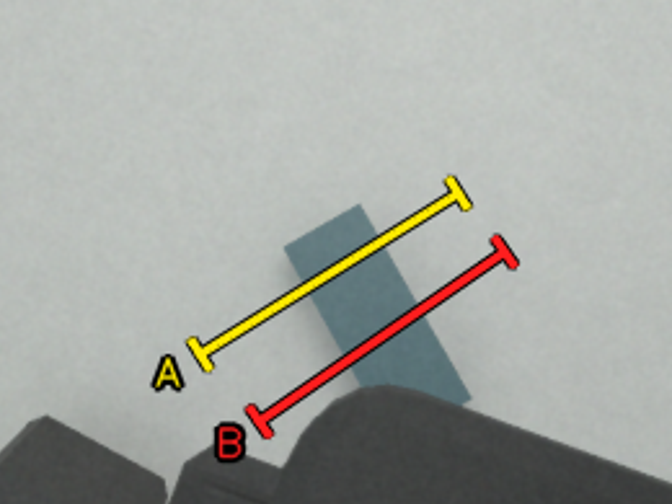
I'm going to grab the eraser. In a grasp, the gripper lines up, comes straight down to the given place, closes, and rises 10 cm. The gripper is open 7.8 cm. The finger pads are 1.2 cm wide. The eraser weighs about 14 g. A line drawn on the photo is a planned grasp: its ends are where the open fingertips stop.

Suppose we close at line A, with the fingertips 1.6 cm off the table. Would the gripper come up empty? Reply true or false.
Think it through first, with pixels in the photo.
Open fingertips: (200, 354) and (458, 193)
Way in: clear.
Between the pads: nothing. They close 0.3 cm short of it.
Answer: true
